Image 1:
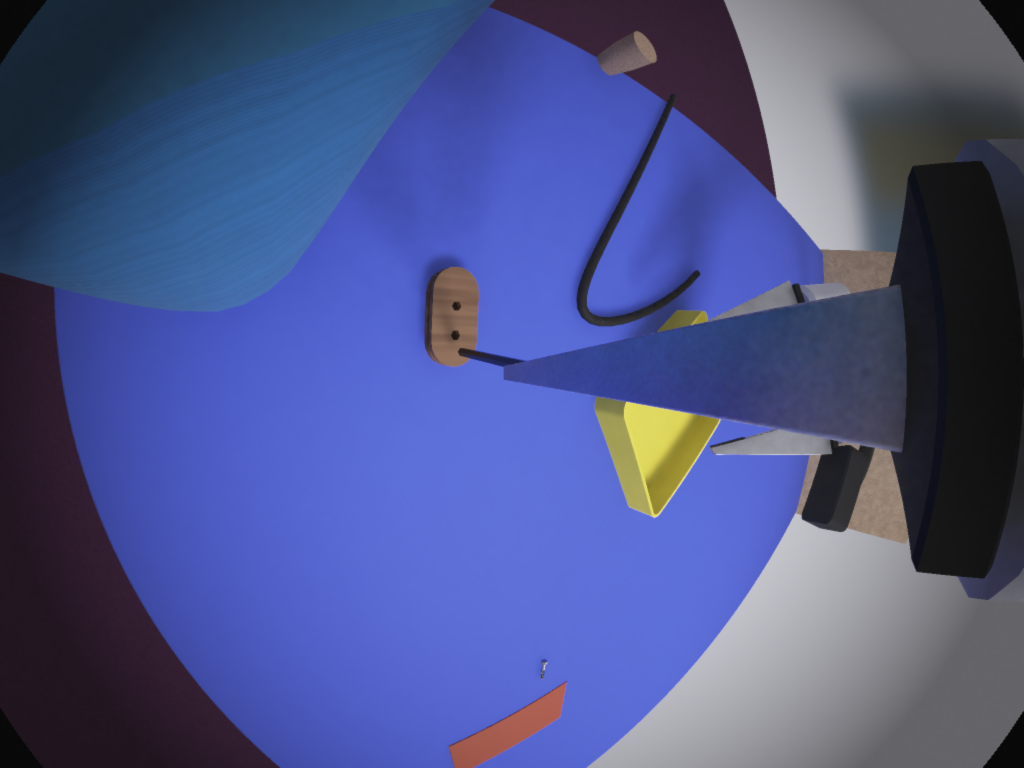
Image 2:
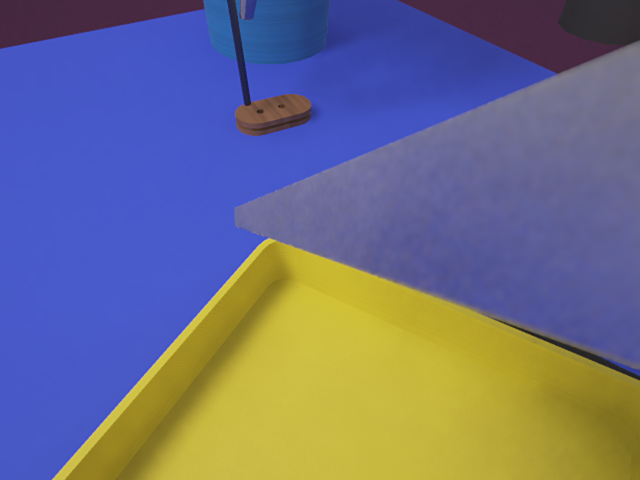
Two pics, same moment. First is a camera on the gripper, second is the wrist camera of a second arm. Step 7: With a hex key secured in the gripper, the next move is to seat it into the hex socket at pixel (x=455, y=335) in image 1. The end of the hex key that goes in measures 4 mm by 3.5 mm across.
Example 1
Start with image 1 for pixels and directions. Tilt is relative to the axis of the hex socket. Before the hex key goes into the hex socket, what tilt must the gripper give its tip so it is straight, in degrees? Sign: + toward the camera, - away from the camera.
+6°
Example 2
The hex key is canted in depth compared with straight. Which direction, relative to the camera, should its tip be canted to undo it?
Toward the camera
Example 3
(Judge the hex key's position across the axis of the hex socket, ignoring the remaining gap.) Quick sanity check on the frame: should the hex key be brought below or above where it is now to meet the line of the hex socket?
Above
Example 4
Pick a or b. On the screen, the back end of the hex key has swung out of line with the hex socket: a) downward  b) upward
a
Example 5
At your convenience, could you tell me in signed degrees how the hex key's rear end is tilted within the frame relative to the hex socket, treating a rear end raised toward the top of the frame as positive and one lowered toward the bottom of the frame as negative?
-2°
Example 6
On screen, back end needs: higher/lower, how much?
Higher, 2°
